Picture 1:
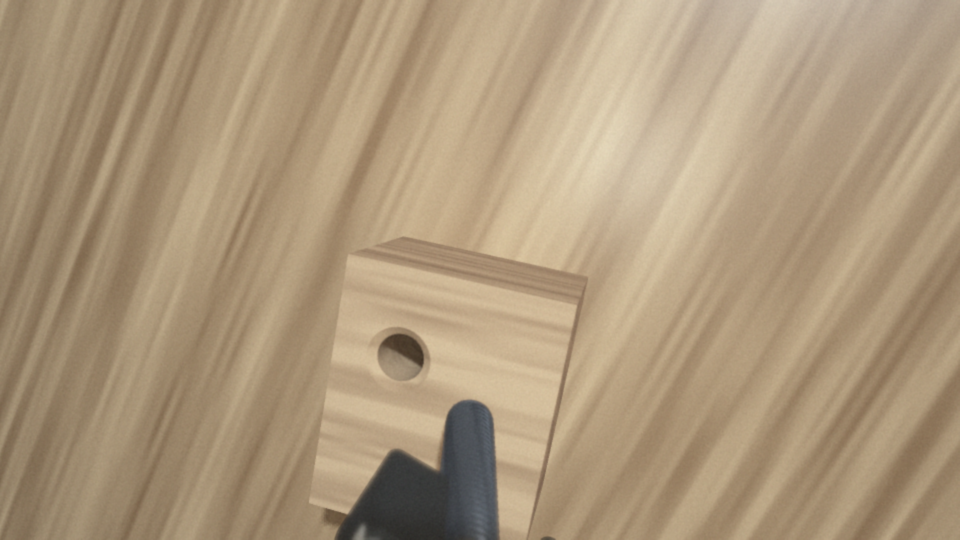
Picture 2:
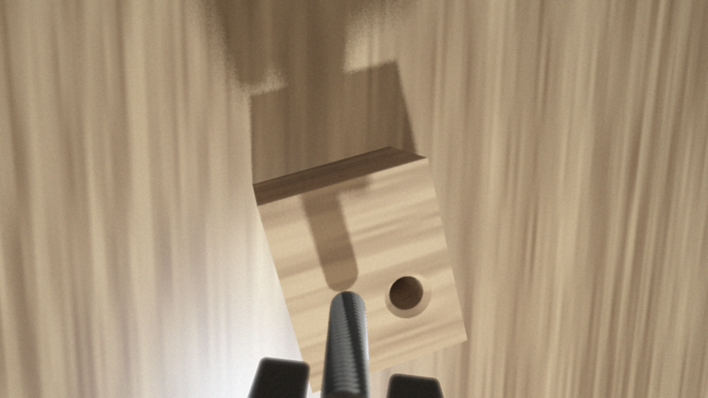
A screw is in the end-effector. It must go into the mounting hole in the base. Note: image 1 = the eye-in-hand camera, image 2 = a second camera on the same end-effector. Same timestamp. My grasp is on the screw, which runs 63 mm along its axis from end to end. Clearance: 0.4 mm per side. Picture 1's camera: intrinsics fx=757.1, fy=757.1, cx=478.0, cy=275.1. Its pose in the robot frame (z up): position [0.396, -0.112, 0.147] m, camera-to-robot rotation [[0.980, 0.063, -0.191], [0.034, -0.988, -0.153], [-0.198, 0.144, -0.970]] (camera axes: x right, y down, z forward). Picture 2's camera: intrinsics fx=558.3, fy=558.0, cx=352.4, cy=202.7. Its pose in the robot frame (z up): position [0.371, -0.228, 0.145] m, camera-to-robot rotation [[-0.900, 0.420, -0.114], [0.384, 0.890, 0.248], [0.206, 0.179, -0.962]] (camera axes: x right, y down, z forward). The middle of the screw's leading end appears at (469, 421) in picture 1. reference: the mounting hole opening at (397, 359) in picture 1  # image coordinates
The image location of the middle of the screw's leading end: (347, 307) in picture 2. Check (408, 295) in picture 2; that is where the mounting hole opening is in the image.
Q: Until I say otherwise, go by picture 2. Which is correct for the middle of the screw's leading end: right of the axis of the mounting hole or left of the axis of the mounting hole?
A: left

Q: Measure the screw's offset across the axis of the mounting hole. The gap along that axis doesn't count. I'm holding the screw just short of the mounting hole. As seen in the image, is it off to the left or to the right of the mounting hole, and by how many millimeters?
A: To the left, 20.2 mm

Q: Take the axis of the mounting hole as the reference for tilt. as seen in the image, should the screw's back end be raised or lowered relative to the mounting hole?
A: it should be raised.

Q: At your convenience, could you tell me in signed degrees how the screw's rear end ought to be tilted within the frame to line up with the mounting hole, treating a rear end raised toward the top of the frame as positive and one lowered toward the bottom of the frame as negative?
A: +1.5°

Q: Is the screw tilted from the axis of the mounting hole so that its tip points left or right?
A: right

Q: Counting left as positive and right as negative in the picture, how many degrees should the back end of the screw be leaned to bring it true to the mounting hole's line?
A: -11.9°
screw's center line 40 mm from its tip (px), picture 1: (466, 525)
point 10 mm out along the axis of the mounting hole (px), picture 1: (383, 372)
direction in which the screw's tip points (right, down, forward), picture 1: [0.00, -0.21, 0.98]
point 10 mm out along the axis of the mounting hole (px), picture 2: (419, 307)
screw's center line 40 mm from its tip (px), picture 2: (345, 383)
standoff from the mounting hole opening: 8.8 mm
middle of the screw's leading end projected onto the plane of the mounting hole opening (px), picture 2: (341, 296)
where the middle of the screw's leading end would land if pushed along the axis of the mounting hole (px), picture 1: (478, 407)

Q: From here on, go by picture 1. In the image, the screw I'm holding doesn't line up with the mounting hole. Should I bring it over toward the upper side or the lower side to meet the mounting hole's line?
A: upper
